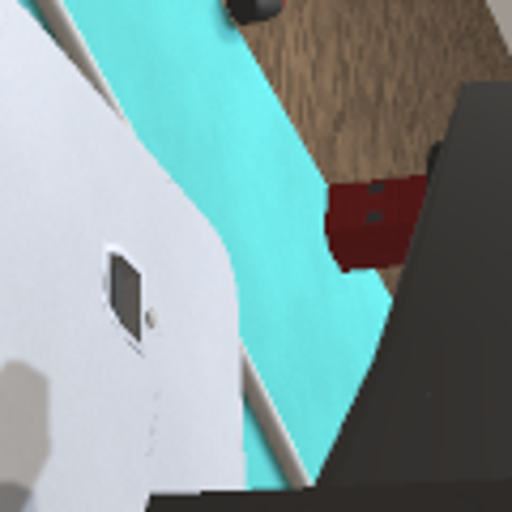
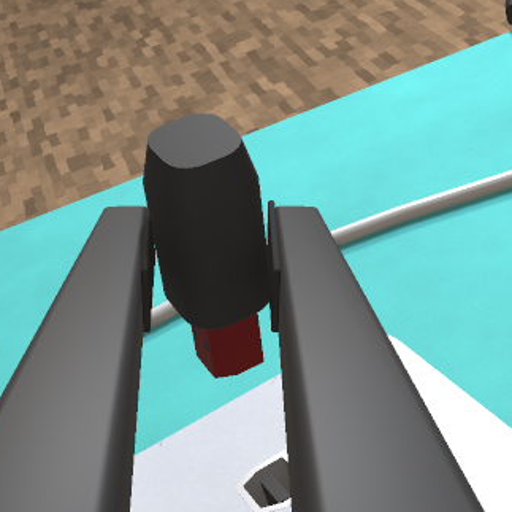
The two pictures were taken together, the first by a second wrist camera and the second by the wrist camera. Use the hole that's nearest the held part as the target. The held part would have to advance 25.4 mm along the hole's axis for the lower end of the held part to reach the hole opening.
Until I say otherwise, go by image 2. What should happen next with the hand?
Tilt the held part's rear end 8° left and 8° away from the camera, pivoting on its leading end. Then guide it straight in.

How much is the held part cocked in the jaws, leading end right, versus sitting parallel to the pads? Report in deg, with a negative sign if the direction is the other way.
+7
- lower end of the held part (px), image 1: (333, 224)
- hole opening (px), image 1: (124, 292)
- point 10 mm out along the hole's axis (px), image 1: (206, 266)
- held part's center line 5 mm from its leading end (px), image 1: (377, 219)
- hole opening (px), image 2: (273, 484)
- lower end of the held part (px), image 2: (228, 357)
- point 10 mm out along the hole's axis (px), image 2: (256, 436)
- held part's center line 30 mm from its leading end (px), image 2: (201, 186)
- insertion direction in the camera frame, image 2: [0.28, 0.81, 0.51]
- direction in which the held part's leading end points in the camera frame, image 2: [0.12, 0.78, 0.61]
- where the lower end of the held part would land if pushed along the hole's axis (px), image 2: (273, 483)
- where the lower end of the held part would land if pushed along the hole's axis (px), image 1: (124, 291)
